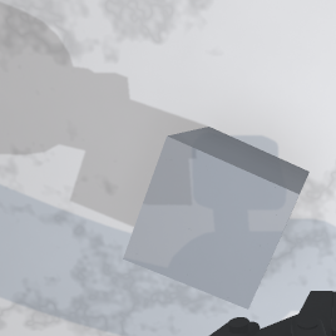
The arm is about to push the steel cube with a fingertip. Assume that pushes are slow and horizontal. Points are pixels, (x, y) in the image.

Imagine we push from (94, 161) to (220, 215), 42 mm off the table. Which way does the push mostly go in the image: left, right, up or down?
right

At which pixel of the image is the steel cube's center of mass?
(227, 210)

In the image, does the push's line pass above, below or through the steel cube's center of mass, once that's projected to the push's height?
Through it

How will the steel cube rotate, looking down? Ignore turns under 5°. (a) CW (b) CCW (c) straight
c
